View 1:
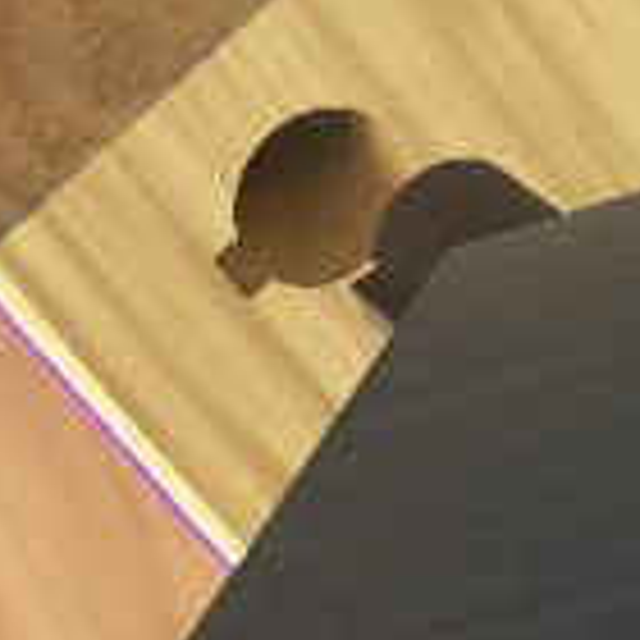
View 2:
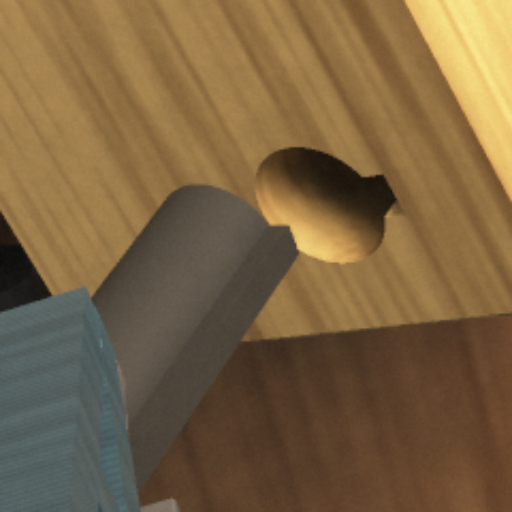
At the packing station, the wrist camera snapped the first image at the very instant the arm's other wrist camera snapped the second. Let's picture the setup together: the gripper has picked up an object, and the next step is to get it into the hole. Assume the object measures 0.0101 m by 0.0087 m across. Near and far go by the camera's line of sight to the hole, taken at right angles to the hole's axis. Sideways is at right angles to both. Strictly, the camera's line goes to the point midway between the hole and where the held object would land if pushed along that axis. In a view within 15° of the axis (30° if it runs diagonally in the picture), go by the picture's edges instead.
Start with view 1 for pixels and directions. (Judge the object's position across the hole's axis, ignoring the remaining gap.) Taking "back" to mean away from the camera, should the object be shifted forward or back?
forward
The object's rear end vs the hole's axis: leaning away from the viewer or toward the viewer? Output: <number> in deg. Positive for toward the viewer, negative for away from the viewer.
1
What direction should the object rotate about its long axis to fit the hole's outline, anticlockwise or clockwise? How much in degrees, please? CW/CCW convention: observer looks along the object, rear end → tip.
11° anticlockwise
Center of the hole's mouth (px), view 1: (321, 197)
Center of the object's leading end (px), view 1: (453, 240)
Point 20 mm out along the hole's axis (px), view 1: (498, 331)
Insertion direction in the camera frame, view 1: [-0.51, -0.19, 0.84]
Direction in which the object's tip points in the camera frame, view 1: [-0.49, -0.21, 0.85]
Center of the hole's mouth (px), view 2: (319, 205)
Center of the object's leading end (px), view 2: (219, 237)
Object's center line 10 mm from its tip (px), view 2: (151, 332)
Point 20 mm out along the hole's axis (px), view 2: (181, 395)
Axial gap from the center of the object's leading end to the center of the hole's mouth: 7.0 mm
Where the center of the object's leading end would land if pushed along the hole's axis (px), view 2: (265, 176)
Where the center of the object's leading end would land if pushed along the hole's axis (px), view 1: (393, 197)
